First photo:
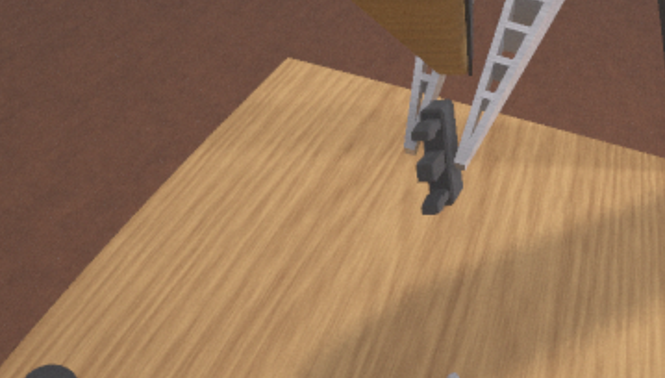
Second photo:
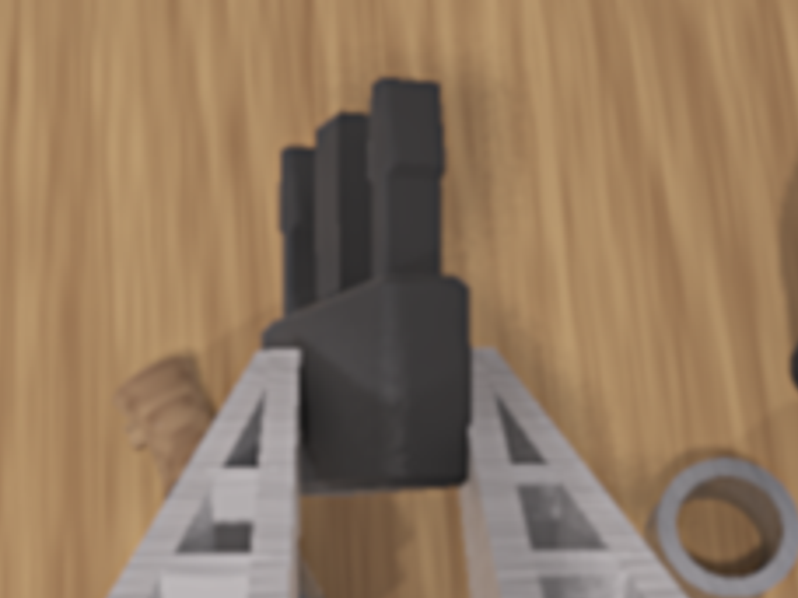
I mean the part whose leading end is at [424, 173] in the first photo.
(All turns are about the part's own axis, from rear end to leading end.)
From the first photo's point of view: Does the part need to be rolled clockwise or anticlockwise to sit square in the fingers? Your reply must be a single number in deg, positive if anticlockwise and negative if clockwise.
-21
